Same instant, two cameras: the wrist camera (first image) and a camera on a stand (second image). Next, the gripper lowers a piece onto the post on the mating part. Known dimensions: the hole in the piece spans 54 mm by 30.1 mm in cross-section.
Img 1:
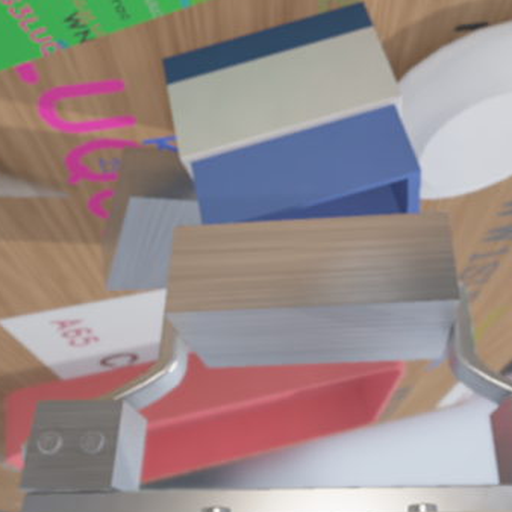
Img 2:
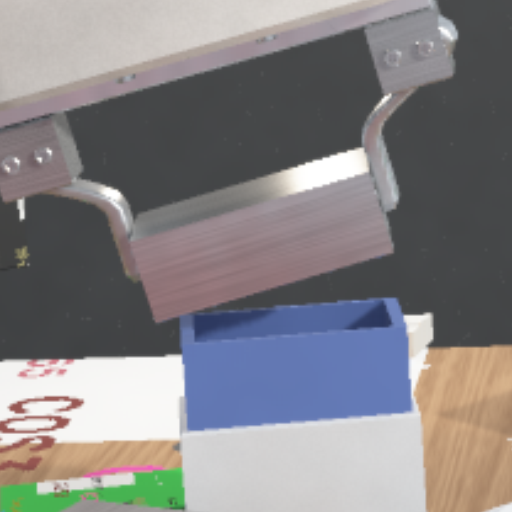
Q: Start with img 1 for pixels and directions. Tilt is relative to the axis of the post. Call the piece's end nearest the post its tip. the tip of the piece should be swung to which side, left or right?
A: left
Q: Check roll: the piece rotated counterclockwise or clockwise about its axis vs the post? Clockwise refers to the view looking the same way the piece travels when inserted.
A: Clockwise
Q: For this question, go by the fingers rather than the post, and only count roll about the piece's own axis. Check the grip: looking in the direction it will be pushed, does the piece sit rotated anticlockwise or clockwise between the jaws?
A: It sits rotated anticlockwise between the jaws.
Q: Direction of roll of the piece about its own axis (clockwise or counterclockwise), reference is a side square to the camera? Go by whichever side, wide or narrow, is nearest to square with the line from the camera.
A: Counterclockwise
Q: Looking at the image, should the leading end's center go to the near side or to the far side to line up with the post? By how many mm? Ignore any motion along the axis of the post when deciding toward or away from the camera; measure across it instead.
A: 7 mm to the far side
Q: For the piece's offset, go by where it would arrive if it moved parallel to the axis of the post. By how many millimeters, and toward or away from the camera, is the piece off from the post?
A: 7 mm toward the camera.
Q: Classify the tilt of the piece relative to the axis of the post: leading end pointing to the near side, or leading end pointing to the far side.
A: Far side
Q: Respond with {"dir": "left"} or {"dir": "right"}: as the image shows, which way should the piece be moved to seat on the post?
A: {"dir": "right"}
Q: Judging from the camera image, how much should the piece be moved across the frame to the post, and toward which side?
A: 3 mm toward the right
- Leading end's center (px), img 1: (316, 257)
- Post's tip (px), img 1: (320, 231)
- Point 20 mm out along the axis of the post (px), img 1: (340, 300)
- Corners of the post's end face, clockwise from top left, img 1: (203, 232), (421, 169), (418, 231), (236, 283)
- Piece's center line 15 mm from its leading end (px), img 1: (316, 315)
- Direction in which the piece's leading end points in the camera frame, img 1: [-0.02, -0.89, 0.45]
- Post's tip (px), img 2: (291, 320)
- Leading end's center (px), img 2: (275, 273)
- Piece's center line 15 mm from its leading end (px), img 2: (257, 214)
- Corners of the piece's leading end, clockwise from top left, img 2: (162, 292), (389, 224), (393, 253), (155, 324)
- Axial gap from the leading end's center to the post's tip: 10 mm
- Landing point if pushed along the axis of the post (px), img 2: (278, 314)
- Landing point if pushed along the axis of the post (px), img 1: (306, 221)
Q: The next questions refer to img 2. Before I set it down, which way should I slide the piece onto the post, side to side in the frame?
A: Right
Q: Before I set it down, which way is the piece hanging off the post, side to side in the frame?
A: Left
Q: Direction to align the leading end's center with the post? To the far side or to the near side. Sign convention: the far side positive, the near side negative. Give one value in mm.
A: -7
